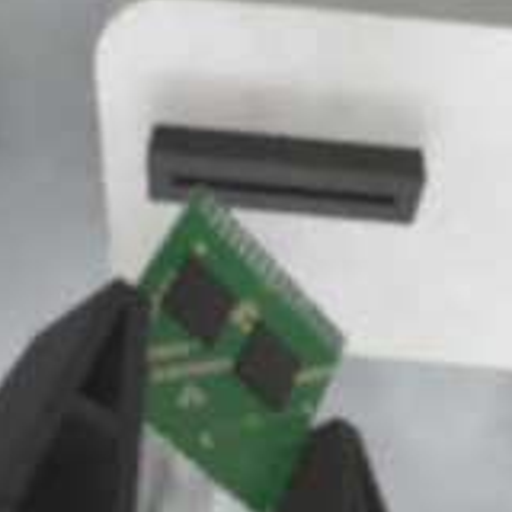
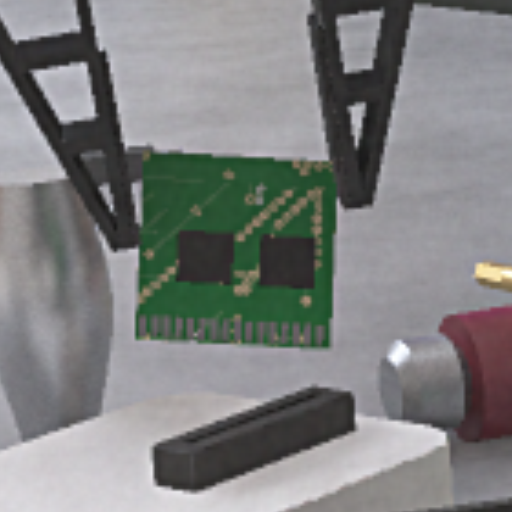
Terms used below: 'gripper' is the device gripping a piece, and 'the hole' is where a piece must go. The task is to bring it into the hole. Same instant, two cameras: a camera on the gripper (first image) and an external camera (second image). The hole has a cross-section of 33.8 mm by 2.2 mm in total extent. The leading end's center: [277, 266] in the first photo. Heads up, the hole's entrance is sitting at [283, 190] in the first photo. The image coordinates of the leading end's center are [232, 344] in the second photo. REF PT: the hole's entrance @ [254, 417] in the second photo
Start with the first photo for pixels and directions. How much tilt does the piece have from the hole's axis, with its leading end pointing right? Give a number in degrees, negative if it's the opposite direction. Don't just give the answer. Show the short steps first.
Leading end at [277, 266]
30 mm back along its center line: [186, 441]
If it were straight, that would be at [270, 444]
The difference has a component of 85.2 px left
At about 8.19 px/mm, that's 85.2 / 8.19 = 10.4 mm
Its rear end leans asin(10.4 / 30) = 20° that way, so its leading end points right
So: 20
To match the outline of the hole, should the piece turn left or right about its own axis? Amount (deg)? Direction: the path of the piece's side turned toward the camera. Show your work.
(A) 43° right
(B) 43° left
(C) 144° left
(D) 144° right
Across its leading end, its midline runs from [200, 184] to [344, 338]
Matched to the hole, that would run from [173, 228] to [387, 307]
So it's rolled about 43° right
So: B
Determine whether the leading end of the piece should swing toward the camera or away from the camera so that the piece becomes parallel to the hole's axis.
Away
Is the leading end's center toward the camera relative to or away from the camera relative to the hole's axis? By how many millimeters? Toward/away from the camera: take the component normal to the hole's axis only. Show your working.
The first photo: leading end at [277, 266], hole at [283, 190]
The second photo: leading end at [232, 344], hole at [254, 417]
Let g be the gap along the axis, d the offset away from the first photo's camera, and s the offset to the right in the first photo
s ≈ -0.6 mm
In the first photo it looks 10.7 mm out along the axis: 0.63 g + 0.77 d = 10.7
In the second photo it looks 12.7 mm out along the axis: 0.97 g + 0.16 d - 0.2 s = 12.7
Solving: g = 12.3 mm, d = 3.8 mm
So: Away, 3.8 mm
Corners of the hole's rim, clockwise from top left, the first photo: [171, 174], [397, 195], [394, 206], [171, 185]
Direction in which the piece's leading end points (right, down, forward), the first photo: [0.40, -0.77, 0.50]
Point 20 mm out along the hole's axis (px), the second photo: [244, 303]
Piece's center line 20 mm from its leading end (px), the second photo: [237, 226]
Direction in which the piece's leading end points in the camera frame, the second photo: [-0.04, 1.00, -0.01]
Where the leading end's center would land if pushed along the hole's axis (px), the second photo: [239, 414]
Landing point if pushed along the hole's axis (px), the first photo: [279, 209]
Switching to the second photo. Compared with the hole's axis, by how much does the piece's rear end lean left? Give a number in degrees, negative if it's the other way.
-8
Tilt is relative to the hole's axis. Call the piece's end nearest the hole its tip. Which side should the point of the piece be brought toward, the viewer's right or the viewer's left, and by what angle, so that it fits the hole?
The viewer's right, 8°
